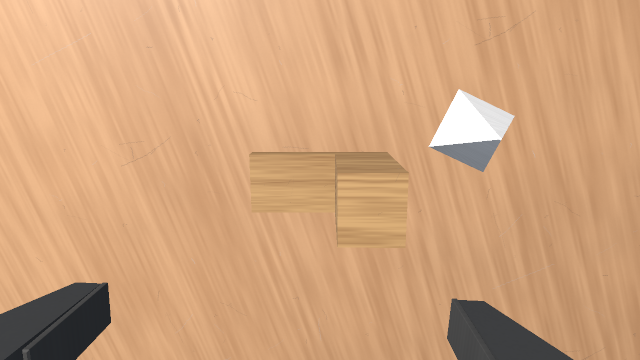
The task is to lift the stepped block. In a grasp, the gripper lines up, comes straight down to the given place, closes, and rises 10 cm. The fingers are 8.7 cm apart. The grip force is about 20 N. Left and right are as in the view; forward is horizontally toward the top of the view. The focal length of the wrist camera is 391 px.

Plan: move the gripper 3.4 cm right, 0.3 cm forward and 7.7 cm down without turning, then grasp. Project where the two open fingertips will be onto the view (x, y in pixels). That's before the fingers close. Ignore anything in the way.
[279, 208] and [474, 216]

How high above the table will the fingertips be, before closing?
7.2 cm

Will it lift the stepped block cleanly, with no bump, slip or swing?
No
